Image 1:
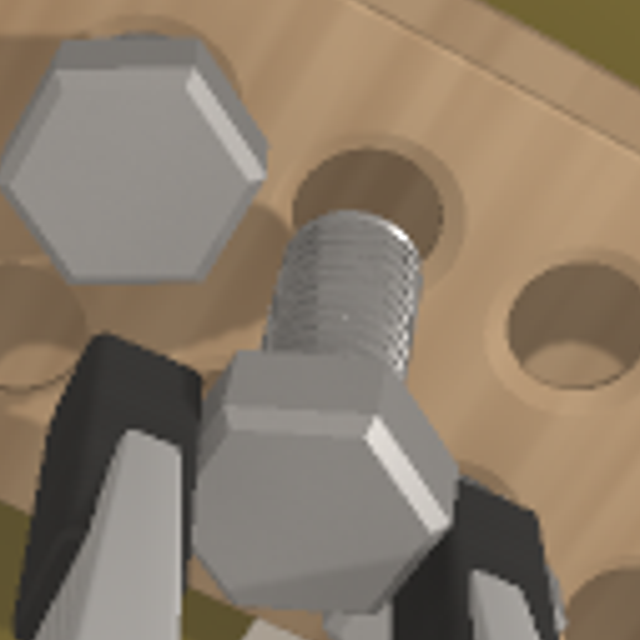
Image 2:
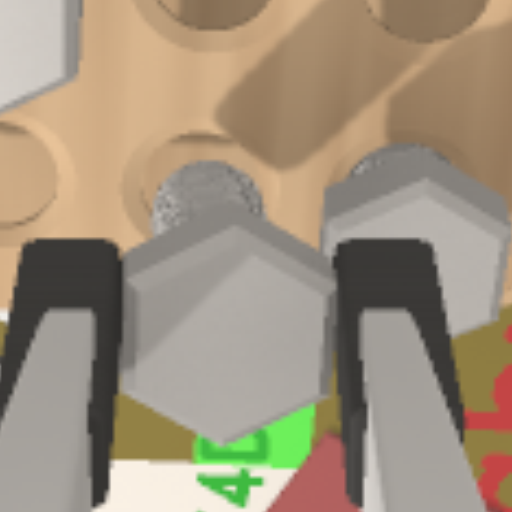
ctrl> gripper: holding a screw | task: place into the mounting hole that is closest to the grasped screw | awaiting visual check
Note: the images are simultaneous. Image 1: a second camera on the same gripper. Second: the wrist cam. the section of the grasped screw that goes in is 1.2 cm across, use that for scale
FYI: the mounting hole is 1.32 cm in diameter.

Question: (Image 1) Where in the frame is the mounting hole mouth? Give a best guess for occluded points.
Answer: (367, 222)

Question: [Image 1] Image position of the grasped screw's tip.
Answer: (353, 266)

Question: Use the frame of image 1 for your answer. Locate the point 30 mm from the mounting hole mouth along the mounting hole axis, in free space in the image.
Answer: (378, 390)

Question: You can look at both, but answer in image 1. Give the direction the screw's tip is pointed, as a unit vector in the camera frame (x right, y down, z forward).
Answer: [0.13, -0.63, 0.77]

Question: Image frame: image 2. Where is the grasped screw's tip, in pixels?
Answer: (207, 211)

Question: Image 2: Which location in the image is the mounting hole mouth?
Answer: (200, 190)

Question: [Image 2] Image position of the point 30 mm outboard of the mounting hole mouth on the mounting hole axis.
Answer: (196, 340)

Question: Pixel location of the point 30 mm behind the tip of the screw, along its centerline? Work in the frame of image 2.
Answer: (226, 323)

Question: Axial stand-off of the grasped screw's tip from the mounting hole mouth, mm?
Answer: 7.1 mm

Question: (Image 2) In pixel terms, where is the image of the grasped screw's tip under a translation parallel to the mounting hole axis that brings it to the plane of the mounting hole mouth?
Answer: (207, 179)

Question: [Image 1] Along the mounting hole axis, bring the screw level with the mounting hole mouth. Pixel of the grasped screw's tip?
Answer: (351, 231)

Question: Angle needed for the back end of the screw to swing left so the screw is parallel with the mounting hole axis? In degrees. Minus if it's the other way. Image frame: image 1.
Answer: -7.9

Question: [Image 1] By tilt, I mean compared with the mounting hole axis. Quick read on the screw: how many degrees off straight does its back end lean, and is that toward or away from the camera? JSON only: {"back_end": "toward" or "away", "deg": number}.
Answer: {"back_end": "away", "deg": 6.1}

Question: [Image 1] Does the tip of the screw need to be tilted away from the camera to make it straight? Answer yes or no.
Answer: yes
